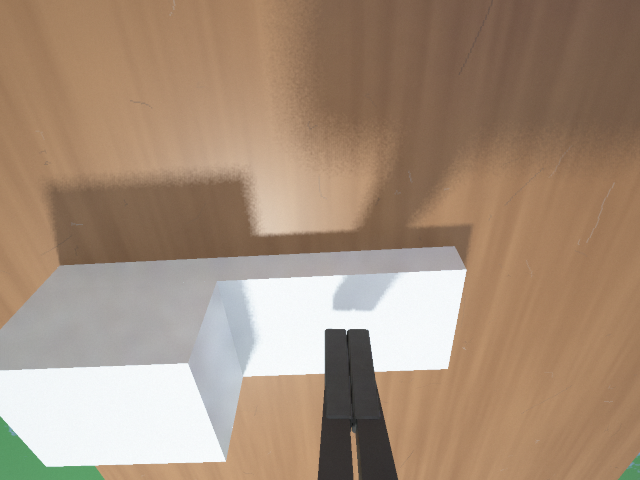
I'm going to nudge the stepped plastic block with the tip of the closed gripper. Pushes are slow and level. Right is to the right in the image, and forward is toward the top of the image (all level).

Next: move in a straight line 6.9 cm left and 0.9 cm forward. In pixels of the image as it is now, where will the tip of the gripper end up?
(131, 315)

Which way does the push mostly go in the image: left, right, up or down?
left

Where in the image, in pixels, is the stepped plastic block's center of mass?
(198, 346)

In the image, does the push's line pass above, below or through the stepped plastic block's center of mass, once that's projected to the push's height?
Above it

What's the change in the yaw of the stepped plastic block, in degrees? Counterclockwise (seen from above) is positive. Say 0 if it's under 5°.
20
